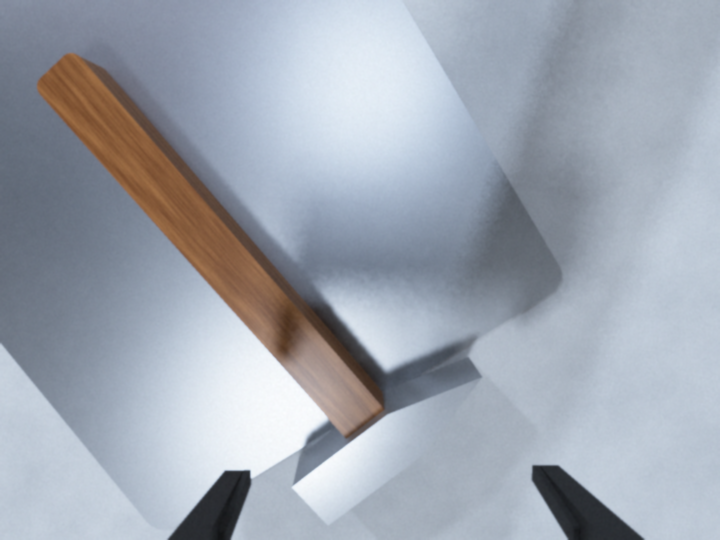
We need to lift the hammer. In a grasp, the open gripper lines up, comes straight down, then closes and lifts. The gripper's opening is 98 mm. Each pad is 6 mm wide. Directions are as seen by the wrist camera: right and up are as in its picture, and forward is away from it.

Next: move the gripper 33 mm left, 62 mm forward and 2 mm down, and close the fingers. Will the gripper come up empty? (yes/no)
yes
